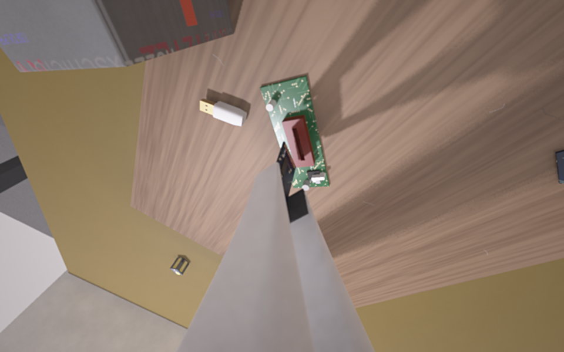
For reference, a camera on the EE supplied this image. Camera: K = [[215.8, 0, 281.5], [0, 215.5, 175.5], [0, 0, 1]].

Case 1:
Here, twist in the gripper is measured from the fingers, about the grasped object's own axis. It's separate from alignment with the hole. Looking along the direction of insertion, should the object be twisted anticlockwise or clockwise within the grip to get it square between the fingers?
anticlockwise
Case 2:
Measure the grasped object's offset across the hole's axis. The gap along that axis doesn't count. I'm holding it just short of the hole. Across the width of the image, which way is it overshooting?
To the left.
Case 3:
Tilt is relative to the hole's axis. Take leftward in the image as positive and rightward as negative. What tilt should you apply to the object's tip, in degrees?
-4.4°
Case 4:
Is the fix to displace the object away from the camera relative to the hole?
No
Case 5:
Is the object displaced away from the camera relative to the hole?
Yes
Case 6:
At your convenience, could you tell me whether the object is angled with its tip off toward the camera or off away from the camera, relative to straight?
Toward
